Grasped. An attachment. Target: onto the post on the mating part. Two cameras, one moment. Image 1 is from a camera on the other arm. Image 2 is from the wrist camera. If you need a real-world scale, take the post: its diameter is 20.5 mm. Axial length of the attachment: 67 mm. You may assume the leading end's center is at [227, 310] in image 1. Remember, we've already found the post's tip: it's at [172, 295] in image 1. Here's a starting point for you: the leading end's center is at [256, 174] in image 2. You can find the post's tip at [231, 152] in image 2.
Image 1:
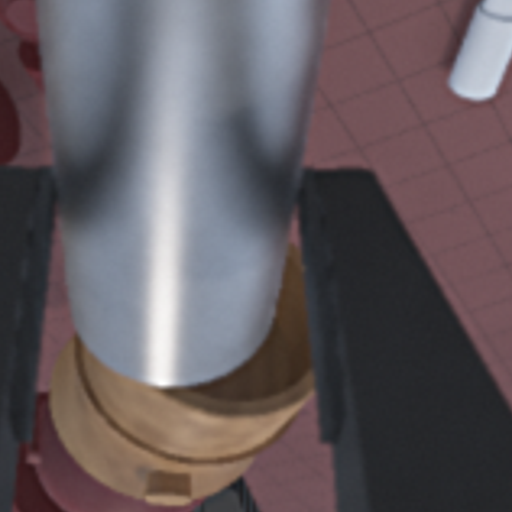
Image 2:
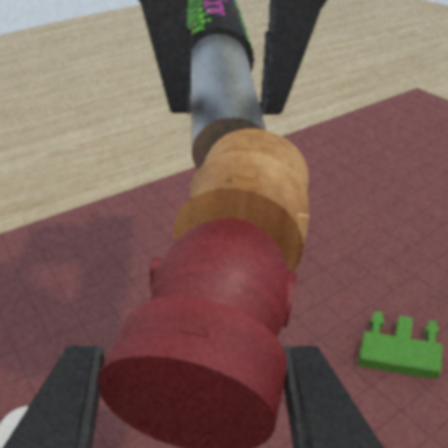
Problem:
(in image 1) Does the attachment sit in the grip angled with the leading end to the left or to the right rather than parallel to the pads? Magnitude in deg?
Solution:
right, 15°

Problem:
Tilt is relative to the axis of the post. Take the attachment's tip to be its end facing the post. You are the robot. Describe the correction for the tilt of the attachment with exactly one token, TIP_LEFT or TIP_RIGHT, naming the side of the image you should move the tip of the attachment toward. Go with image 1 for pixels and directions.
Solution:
TIP_LEFT
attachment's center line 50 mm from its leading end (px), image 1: [112, 461]
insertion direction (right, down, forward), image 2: [0.02, -0.55, 0.83]
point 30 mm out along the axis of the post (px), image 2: [241, 230]
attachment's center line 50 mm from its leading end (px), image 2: [210, 330]

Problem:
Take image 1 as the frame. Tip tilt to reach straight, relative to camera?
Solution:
2° toward the camera.

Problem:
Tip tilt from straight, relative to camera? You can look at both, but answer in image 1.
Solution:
2° away from the camera.

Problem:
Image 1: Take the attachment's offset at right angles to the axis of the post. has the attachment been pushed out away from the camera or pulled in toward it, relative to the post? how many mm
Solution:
pushed out away from the camera, 2.5 mm

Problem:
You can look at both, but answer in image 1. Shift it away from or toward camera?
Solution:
Toward
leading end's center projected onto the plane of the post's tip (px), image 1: [231, 278]
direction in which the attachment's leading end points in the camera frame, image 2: [0.29, -0.52, 0.80]
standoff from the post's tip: 6.9 mm
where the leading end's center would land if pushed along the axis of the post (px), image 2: [253, 158]
